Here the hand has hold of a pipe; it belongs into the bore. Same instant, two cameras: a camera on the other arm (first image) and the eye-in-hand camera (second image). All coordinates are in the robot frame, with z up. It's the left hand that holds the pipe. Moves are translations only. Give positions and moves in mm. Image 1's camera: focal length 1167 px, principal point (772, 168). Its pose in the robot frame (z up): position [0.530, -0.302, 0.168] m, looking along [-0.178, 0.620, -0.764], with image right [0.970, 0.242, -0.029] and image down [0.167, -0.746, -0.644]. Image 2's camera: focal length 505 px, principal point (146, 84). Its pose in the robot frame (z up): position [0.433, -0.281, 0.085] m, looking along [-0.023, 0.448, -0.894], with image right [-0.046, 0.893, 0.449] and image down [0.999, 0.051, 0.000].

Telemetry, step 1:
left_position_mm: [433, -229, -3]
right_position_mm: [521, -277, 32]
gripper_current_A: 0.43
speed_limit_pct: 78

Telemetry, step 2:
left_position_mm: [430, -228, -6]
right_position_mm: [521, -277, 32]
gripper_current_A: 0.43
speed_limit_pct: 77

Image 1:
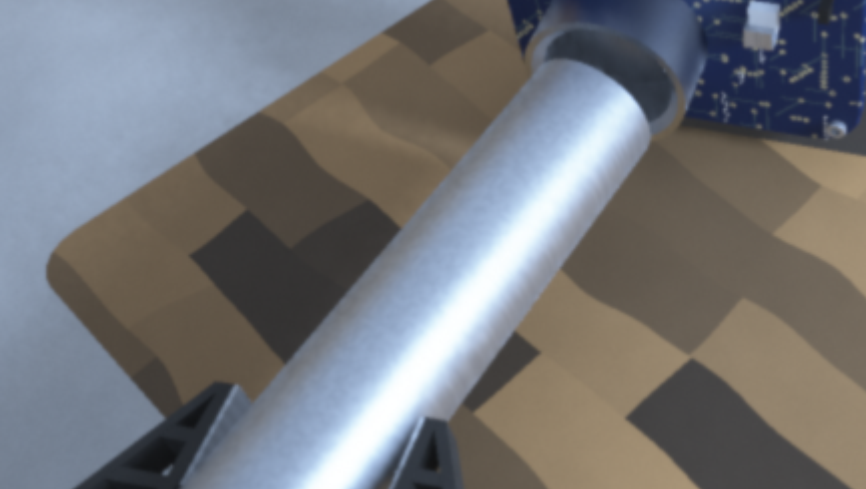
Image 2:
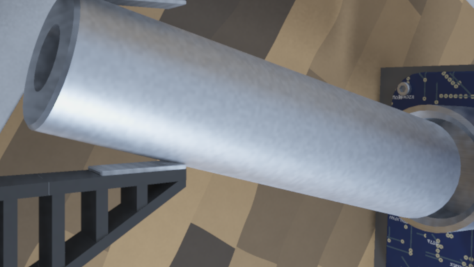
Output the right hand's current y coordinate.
-277 mm

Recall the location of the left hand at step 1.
[433, -229, -3]
